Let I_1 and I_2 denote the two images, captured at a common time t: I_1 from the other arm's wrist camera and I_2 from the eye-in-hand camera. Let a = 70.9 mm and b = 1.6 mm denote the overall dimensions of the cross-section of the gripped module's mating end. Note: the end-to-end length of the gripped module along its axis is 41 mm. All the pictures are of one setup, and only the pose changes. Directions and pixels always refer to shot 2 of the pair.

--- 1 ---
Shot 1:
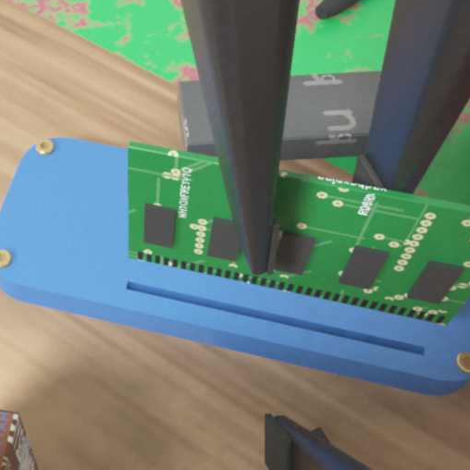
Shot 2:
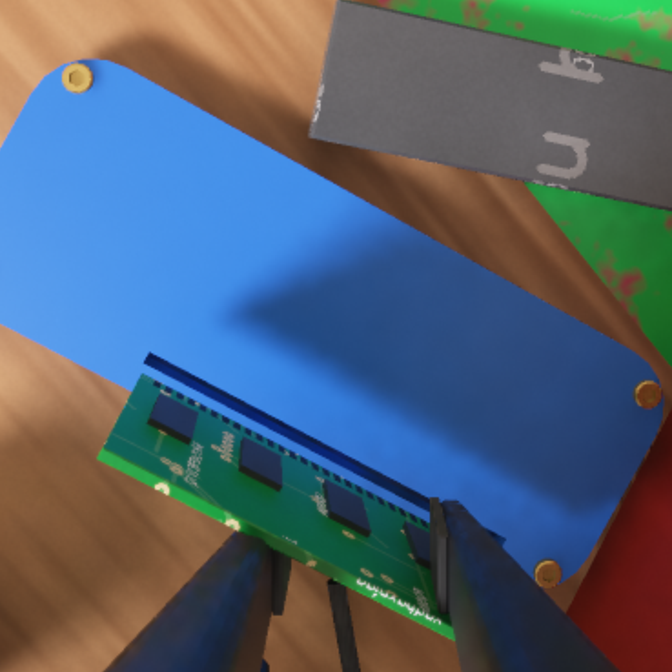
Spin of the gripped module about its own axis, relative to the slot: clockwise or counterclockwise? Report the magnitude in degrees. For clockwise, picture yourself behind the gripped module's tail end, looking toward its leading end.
0°
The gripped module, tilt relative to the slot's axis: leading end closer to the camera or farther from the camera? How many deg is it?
0°

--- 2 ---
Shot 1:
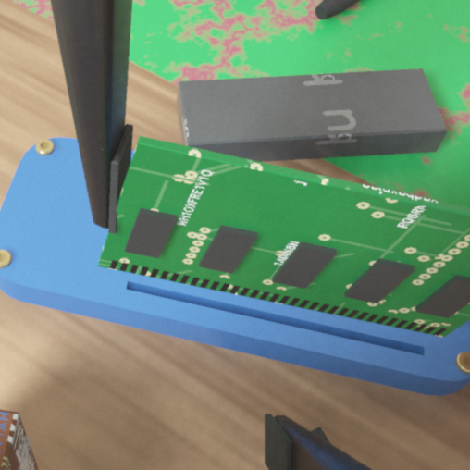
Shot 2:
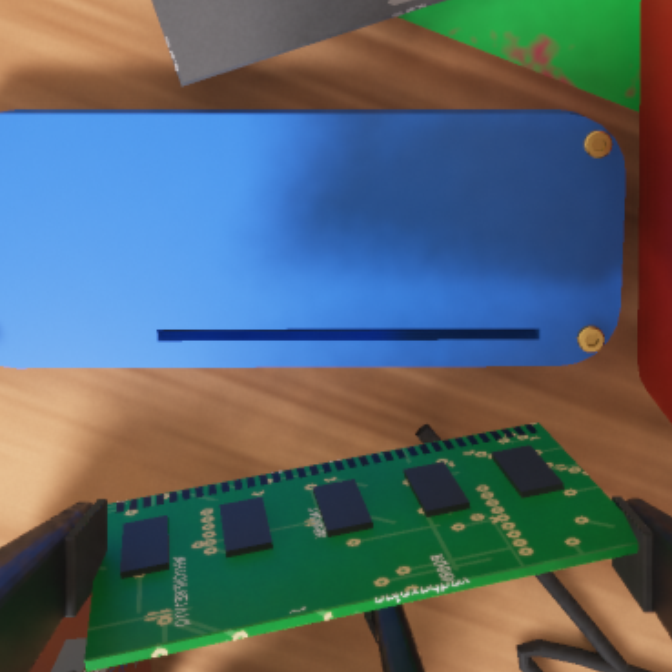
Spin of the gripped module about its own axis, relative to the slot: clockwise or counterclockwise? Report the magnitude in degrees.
6° counterclockwise
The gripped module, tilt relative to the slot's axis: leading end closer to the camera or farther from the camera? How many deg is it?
1° farther

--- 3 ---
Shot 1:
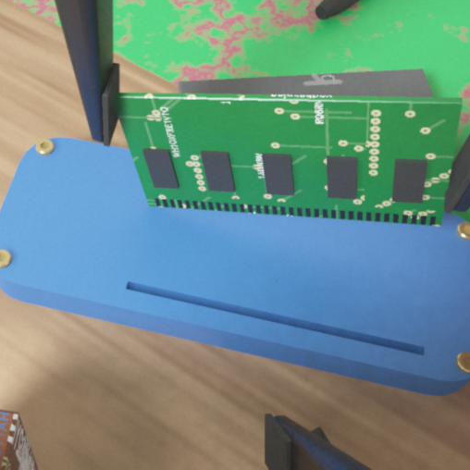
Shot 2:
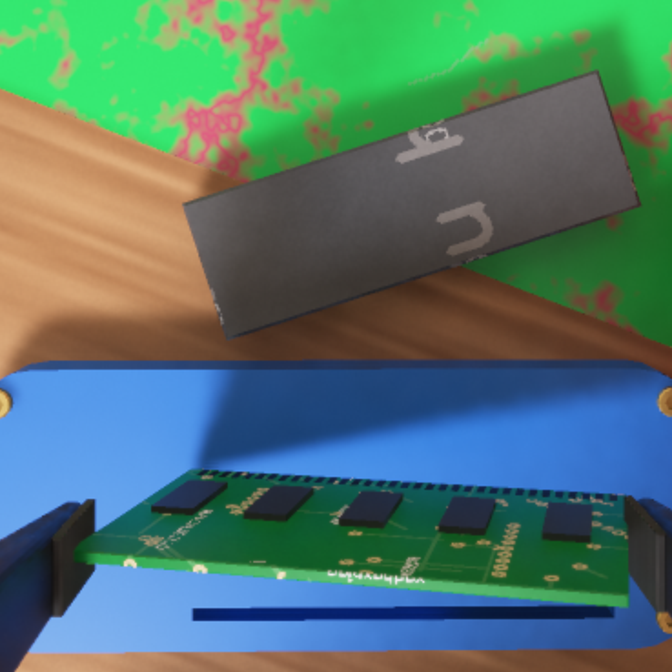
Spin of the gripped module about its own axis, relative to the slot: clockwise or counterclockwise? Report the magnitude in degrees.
0°
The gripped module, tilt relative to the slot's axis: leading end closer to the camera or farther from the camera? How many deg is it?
2° farther
